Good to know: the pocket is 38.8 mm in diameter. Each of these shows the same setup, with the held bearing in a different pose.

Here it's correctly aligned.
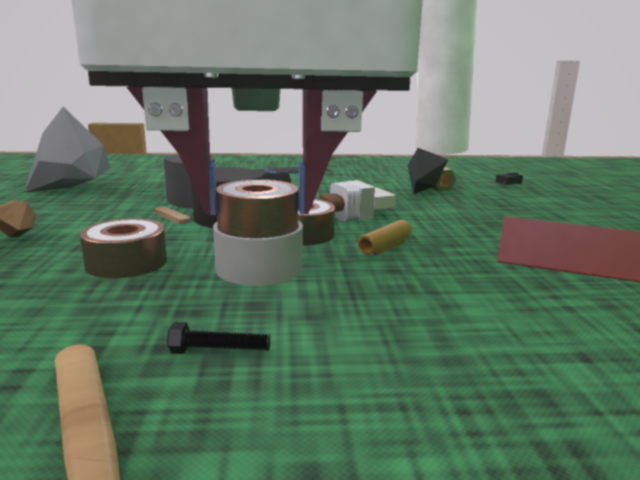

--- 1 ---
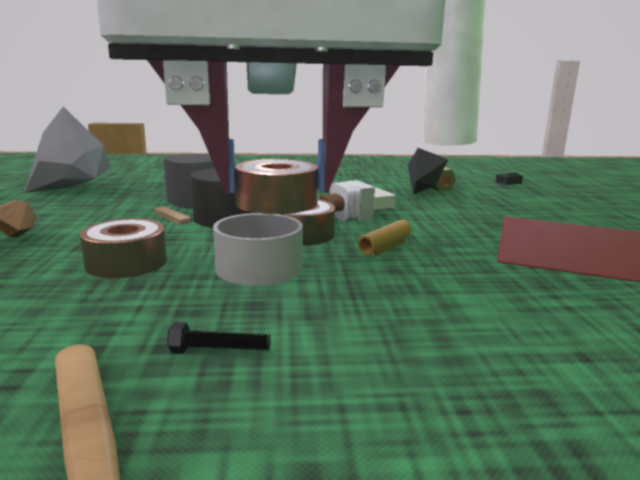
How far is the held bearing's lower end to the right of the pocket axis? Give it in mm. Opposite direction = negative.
9.0

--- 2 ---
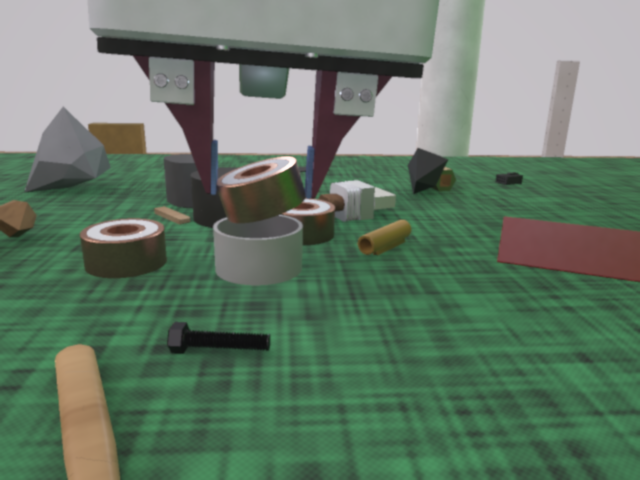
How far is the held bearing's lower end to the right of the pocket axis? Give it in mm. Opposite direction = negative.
4.1
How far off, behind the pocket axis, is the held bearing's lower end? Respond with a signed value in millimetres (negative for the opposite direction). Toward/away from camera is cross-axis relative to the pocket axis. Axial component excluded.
-1.5

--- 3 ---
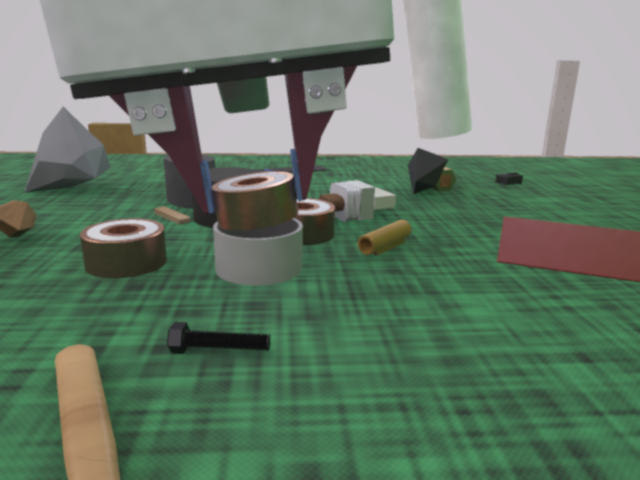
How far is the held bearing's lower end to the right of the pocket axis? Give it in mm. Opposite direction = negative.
0.2
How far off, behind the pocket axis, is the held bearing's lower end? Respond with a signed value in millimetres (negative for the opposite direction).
-0.1

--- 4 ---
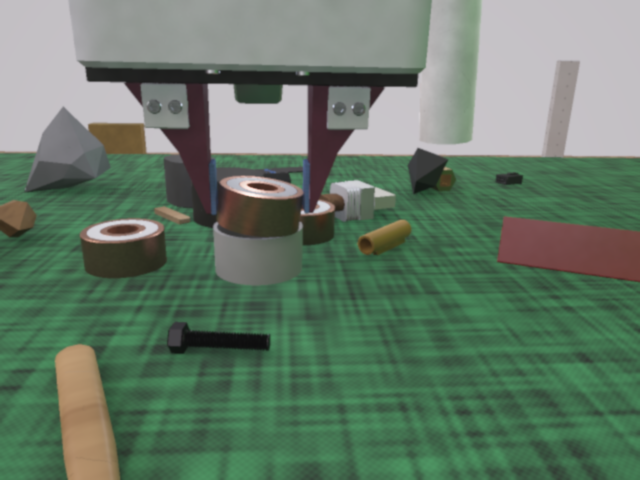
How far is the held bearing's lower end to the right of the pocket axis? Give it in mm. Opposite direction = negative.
-0.1
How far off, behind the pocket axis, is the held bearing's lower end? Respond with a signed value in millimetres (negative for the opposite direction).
-4.9
